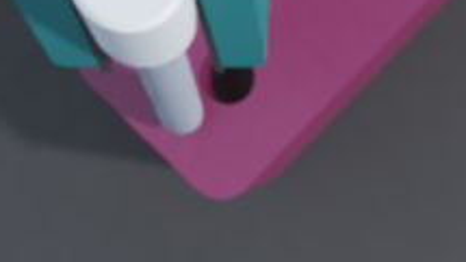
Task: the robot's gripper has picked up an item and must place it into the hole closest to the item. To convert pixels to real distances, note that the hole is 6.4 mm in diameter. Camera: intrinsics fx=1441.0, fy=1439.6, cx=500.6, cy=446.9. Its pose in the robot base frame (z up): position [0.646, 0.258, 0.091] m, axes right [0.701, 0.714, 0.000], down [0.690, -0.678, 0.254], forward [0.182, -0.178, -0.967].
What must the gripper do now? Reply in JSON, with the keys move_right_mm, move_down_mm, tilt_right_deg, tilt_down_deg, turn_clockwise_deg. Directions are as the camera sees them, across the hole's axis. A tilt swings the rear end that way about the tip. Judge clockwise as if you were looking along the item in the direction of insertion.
{"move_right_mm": 4.9, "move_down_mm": -4.0, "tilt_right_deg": -8, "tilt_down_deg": 12, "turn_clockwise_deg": 0}

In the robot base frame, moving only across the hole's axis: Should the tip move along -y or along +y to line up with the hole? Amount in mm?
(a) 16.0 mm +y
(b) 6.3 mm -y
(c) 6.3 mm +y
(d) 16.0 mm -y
c

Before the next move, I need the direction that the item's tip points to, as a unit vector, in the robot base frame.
[0.05, -0.25, -0.97]

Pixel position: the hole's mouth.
(227, 76)

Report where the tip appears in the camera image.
(181, 112)

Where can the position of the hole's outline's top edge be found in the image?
(225, 47)

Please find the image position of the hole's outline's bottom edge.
(228, 104)

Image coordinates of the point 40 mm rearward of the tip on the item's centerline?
(147, 25)

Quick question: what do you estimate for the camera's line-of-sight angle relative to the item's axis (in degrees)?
11°

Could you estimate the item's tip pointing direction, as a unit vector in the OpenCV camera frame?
[-0.15, -0.04, 0.99]

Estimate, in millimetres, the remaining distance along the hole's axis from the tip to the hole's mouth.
Unclear when looking along the axis: probably 0 to 6 mm. A side view would help.

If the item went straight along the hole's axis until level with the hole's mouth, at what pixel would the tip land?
(186, 111)

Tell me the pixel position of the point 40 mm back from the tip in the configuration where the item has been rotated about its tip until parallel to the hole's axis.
(83, 125)
